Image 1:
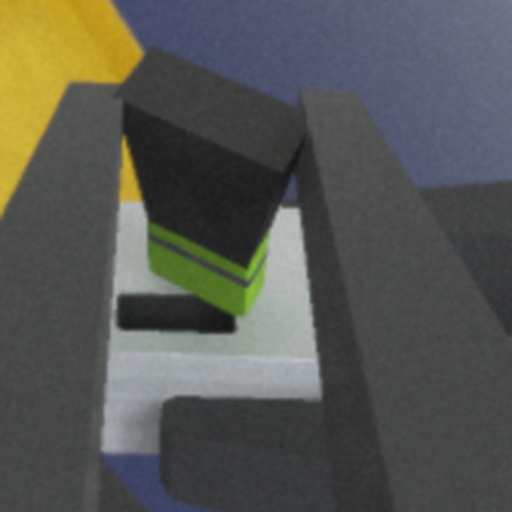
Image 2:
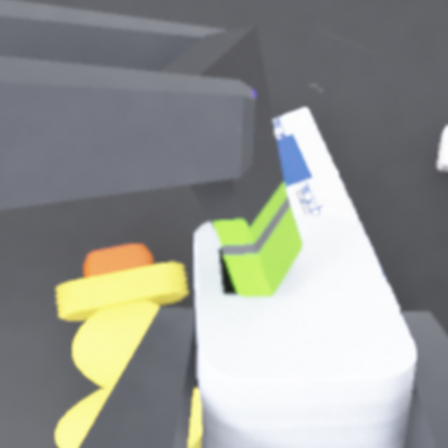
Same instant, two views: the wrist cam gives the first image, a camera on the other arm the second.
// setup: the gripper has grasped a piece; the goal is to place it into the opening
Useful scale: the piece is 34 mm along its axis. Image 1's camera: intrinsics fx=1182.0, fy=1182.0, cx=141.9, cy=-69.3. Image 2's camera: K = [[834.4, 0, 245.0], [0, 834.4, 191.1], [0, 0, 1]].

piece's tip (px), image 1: [205, 278]
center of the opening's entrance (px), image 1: [175, 313]
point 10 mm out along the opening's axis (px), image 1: [178, 247]
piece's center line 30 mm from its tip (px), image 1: [212, 127]
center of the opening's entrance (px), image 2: [241, 269]
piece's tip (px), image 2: [273, 271]
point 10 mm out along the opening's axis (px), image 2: [241, 209]
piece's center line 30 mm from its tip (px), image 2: [208, 81]
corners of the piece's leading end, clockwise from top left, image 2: [273, 247], [304, 246], [273, 297], [240, 297]
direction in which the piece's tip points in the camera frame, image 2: [0.29, 0.87, 0.40]
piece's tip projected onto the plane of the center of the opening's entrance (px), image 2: [272, 280]
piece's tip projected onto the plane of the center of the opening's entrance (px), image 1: [204, 288]
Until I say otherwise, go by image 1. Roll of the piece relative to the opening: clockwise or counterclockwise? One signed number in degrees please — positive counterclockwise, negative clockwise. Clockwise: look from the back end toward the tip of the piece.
-28
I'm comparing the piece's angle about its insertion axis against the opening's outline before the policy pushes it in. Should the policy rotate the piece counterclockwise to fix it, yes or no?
Yes.
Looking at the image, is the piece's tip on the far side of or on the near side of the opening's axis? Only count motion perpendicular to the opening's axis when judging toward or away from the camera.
far side
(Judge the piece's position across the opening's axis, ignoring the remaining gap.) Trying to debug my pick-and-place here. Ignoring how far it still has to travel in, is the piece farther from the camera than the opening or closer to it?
Farther
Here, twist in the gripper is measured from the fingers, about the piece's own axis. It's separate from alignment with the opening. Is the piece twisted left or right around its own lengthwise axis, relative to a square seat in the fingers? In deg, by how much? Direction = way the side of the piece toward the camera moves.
left, 28 degrees
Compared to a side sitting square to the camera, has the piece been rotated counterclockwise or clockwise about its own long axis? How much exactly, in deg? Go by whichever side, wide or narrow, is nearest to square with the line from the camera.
clockwise, 26 degrees
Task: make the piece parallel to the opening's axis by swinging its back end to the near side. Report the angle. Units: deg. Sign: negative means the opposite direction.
-18
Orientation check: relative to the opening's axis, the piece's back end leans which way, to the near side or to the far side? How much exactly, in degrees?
near side, 18 degrees
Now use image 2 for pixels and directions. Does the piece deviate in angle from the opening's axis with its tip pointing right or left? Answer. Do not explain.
right
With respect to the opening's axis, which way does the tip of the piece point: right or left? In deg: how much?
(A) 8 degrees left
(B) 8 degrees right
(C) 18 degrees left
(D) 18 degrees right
D
